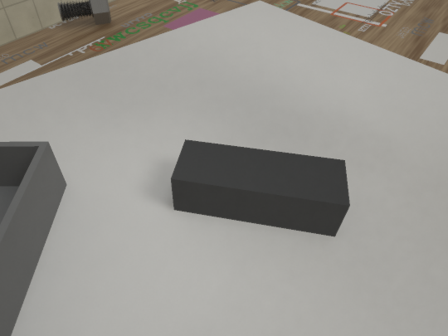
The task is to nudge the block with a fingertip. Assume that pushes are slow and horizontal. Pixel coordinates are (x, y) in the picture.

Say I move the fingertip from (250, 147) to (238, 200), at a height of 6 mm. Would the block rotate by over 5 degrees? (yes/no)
yes
